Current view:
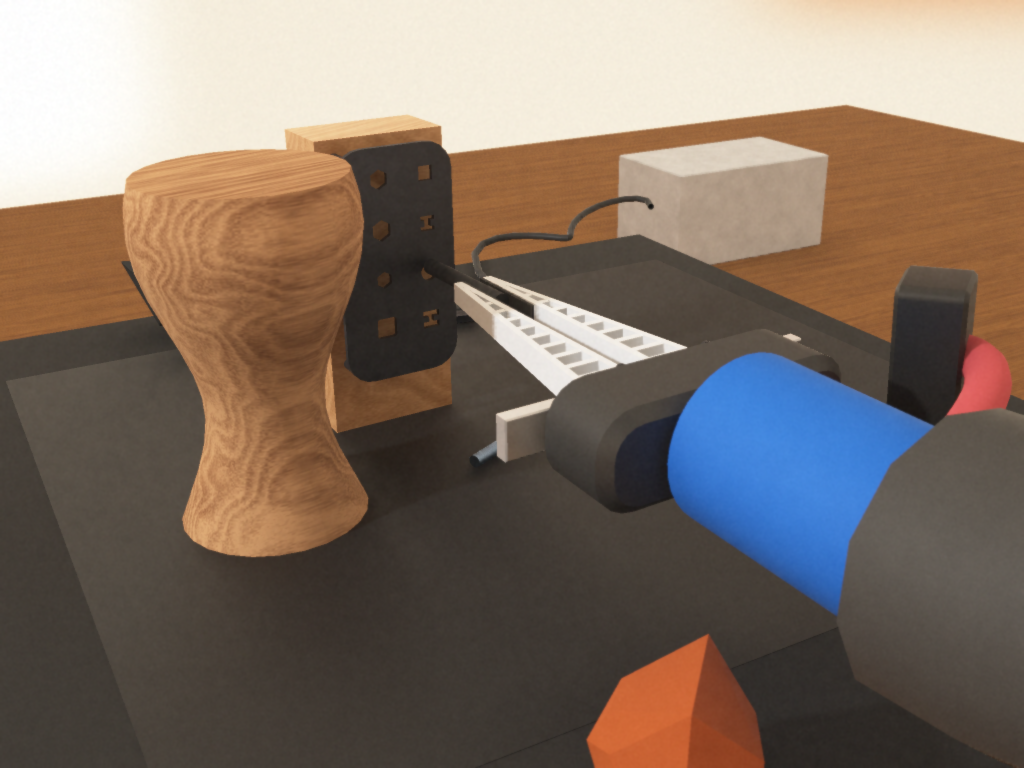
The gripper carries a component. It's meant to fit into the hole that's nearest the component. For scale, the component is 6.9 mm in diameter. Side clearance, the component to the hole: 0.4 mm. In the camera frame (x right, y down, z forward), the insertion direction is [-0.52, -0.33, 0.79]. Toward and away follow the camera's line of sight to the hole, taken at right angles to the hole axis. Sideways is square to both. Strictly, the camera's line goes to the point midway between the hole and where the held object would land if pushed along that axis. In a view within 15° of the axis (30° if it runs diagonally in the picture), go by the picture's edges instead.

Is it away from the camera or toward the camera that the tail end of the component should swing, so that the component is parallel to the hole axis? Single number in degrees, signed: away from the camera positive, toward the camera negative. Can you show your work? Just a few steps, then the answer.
Tip at [430, 266]
20 mm back along its center line: [452, 277]
If it were straight, that would be at [452, 278]
The difference has a component of 0.5 px toward the camera
At about 2.0 px/mm, that's 0.5 / 2.0 = 0.2 mm
Its tail end leans asin(0.2 / 20) = 1° that way, so its tip points away from the camera
Final answer: 1
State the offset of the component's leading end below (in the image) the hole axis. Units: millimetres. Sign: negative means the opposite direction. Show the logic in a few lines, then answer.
Tip at [430, 266], hole at [429, 271]
Gap along the axis ≈ 1.4 mm
Pushed straight in, it lands at [429, 265]
Its miss has a component of 5.5 px up in the image
Scale that way ≈ 2.29 px/mm
Offset = 5.5 / 2.29 = 2.4 mm
Final answer: -2.4
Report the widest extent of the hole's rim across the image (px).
18 px
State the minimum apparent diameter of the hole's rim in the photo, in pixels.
15 px
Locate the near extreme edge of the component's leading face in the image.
[424, 262]
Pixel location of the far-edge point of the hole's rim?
[436, 275]
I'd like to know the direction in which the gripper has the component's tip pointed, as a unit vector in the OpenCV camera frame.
[-0.52, -0.31, 0.80]
